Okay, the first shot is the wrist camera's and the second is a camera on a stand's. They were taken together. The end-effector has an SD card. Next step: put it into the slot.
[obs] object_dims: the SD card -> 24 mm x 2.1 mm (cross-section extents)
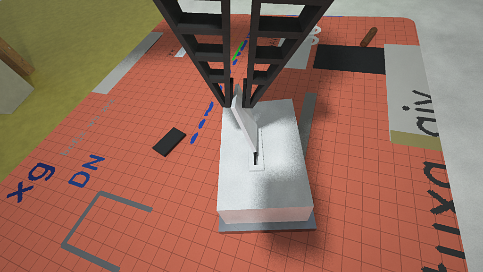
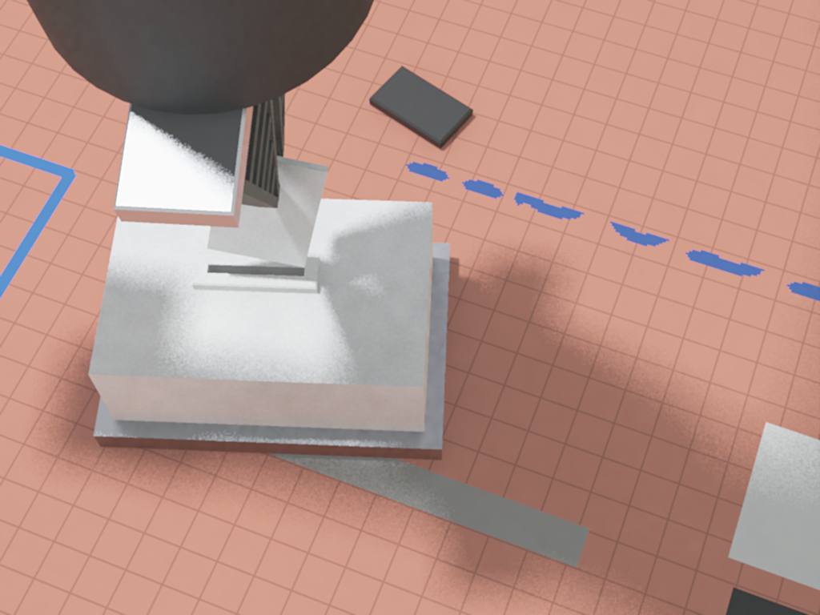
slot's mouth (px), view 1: (255, 147)
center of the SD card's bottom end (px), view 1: (255, 138)
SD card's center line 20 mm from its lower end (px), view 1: (243, 112)
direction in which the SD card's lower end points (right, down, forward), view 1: [0.38, 0.71, 0.59]
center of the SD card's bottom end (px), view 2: (256, 255)
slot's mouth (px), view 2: (256, 269)
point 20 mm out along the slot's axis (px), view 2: (245, 227)
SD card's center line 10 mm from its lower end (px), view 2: (262, 226)
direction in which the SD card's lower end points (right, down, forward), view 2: [-0.23, 0.66, 0.72]
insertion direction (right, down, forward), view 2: [0.02, 0.47, 0.88]
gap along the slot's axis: 8.4 mm
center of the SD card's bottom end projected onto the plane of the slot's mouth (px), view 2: (260, 272)
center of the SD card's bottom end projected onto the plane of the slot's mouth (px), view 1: (256, 146)

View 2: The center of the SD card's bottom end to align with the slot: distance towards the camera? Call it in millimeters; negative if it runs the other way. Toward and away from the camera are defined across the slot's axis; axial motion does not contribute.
-1.1

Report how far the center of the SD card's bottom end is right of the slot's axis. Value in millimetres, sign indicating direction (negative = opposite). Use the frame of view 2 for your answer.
0.9

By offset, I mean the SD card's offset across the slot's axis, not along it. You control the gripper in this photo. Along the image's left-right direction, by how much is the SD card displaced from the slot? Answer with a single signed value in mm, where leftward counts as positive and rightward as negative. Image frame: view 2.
-0.9 mm

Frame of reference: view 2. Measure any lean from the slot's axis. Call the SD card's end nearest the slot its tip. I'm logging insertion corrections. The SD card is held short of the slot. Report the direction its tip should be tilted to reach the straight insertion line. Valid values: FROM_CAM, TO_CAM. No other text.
FROM_CAM

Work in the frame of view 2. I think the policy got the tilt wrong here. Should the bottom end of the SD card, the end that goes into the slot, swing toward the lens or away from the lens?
away

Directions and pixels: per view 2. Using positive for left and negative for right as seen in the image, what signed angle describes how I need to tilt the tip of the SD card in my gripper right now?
-17.3°

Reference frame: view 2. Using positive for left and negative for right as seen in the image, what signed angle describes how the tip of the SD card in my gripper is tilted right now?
17.3°

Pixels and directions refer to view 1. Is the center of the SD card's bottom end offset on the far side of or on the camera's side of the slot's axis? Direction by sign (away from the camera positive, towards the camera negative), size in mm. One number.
1.2
